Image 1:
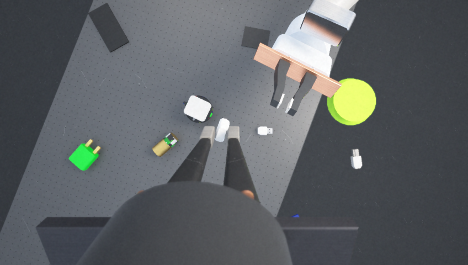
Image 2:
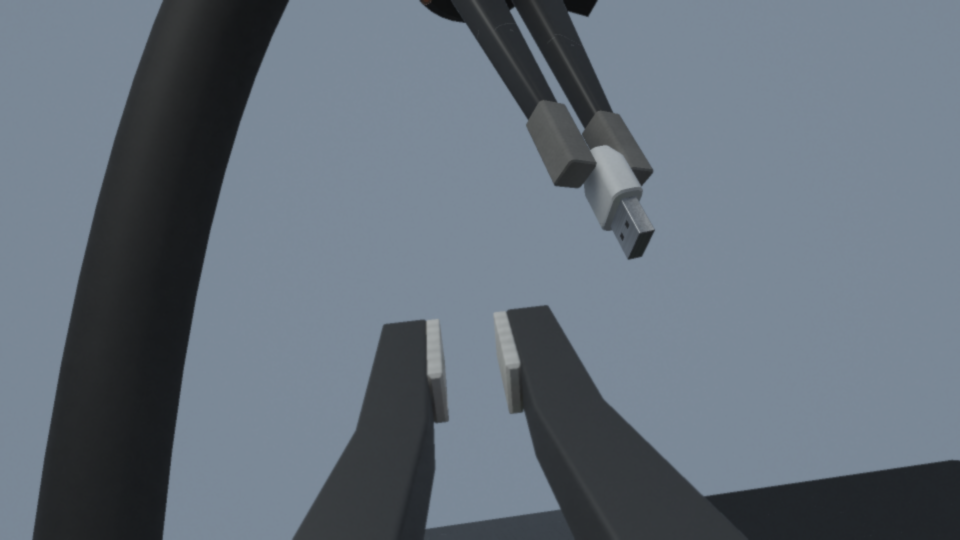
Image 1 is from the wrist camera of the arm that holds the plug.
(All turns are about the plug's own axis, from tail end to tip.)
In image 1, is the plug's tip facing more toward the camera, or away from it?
Away
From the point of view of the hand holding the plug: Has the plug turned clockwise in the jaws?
Yes
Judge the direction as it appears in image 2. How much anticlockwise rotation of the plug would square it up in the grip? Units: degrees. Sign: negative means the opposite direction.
-21
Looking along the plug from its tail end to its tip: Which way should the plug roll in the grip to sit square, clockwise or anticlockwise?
Anticlockwise
